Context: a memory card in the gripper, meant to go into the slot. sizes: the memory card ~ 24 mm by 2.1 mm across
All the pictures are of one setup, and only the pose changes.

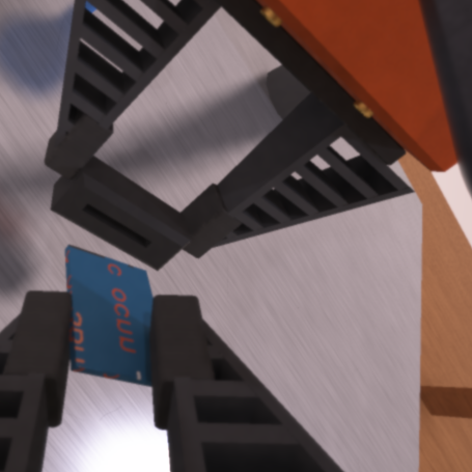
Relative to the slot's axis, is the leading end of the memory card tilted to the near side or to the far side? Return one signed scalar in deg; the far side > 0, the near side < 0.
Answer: -4
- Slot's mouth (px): (118, 226)
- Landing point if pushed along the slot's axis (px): (105, 219)

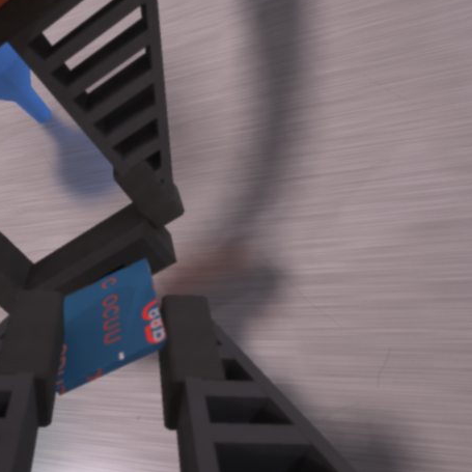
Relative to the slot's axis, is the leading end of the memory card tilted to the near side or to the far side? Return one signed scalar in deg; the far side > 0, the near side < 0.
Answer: 9
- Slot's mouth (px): (90, 288)
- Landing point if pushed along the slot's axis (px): (106, 271)

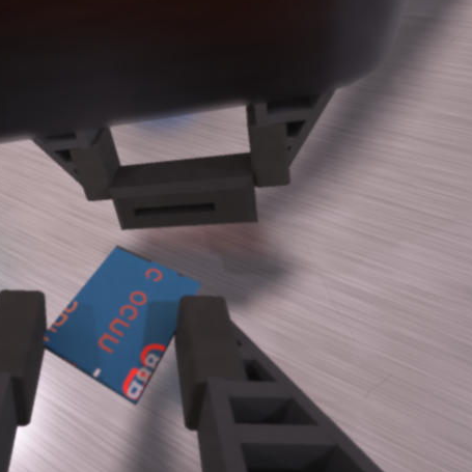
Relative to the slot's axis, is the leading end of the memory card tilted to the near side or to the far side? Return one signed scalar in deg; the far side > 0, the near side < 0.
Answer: -7
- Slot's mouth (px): (172, 209)
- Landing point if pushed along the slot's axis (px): (168, 213)

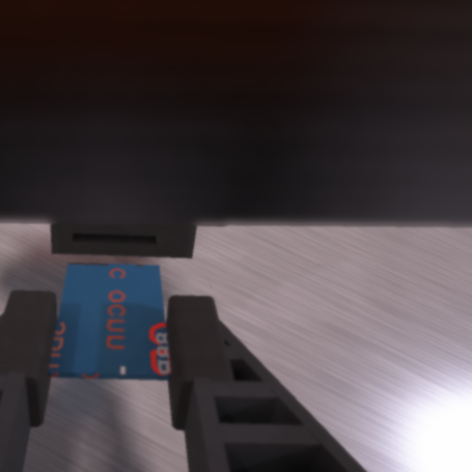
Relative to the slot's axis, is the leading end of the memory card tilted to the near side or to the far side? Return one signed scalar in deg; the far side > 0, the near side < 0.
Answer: 0
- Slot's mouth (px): (114, 238)
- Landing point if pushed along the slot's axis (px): (114, 238)

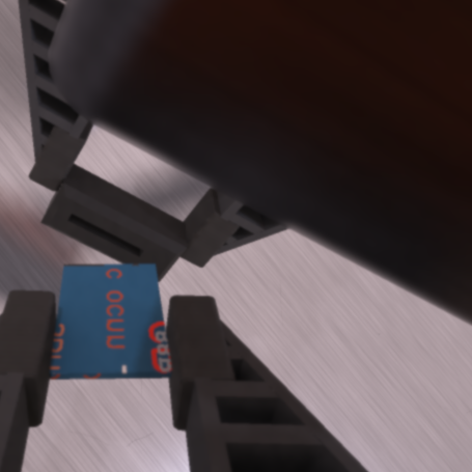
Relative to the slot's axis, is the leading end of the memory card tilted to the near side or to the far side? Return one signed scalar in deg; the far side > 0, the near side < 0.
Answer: 0
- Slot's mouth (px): (106, 235)
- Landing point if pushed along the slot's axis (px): (115, 231)
